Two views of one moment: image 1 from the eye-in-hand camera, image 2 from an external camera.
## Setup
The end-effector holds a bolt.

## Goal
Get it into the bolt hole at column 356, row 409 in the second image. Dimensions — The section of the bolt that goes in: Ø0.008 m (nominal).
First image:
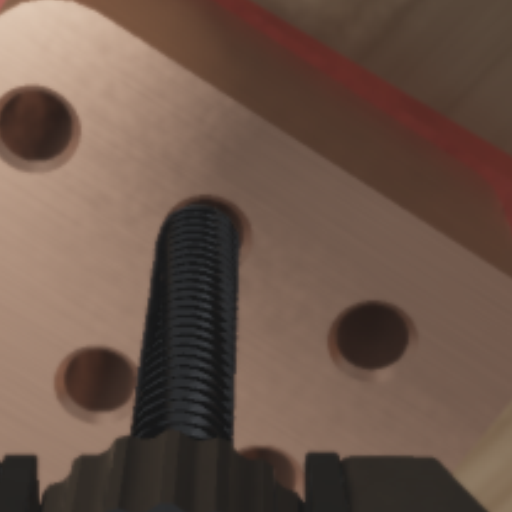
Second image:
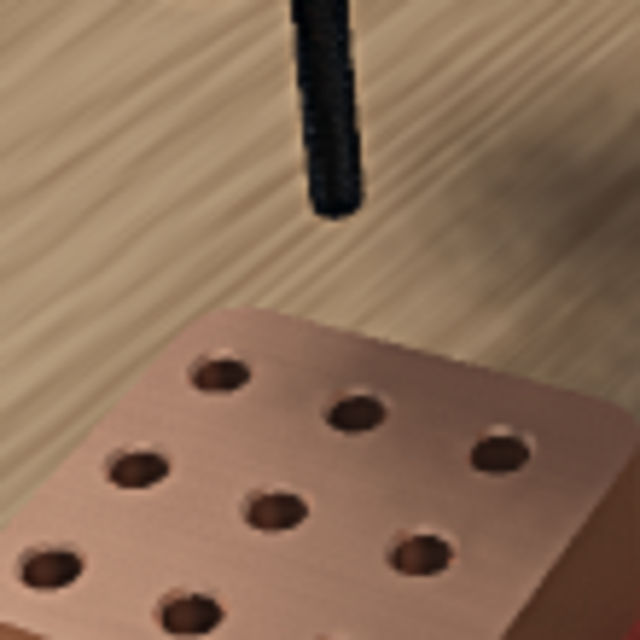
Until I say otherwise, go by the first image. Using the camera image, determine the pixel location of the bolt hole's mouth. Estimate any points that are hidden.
(206, 237)
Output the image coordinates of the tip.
(198, 239)
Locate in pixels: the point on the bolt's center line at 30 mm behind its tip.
(182, 424)
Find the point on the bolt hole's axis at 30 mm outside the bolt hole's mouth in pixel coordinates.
(191, 371)
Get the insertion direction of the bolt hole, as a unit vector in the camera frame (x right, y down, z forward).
[0.04, -0.28, 0.96]
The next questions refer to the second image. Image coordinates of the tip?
(337, 203)
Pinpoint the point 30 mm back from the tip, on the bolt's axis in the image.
(320, 17)
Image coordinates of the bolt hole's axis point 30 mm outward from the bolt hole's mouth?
(337, 236)
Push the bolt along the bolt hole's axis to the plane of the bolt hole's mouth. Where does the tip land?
(353, 357)
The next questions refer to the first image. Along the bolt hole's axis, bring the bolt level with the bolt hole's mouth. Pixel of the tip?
(210, 138)
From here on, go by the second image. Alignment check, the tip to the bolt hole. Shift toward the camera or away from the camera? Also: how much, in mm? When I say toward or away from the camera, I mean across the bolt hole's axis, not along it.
toward, 12.2 mm
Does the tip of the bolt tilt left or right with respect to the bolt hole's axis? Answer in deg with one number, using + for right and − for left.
-1
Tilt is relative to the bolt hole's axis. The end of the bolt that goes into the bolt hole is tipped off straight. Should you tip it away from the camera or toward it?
toward
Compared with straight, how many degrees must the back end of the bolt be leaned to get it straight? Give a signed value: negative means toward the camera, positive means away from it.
+3°
